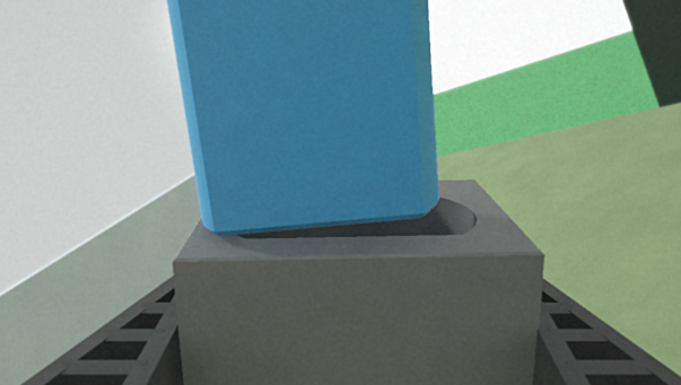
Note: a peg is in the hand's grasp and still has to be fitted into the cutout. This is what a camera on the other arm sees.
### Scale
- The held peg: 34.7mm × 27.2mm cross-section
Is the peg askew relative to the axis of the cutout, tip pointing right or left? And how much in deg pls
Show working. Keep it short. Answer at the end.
Tip at (321, 210)
20 mm back along its center line: (306, 71)
If it were straight, that would be at (318, 70)
The difference has a component of 11.4 px left
At about 7.21 px/mm, that's 11.4 / 7.21 = 1.6 mm
Its back end leans asin(1.6 / 20) = 5° that way, so its tip points right
So: Right, 5°
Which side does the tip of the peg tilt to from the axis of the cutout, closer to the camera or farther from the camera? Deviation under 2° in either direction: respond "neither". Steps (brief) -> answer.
Tip at (321, 210)
20 mm back along its center line: (306, 71)
If it were straight, that would be at (318, 70)
The difference has a component of 0.0 px farther from the camera
At about 0.51 px/mm, that's 0.0 / 0.51 = 0.0 mm
Its back end leans asin(0.0 / 20) = 0° that way
So: neither
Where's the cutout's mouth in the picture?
(351, 215)
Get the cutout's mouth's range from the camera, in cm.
11.0 cm
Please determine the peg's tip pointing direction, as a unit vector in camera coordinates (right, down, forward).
[0.09, 0.94, 0.33]
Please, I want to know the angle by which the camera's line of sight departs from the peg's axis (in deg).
76°
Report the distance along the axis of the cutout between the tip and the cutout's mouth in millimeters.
1.5 mm
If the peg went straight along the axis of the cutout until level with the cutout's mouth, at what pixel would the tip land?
(321, 220)
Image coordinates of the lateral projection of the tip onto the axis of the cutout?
(351, 206)
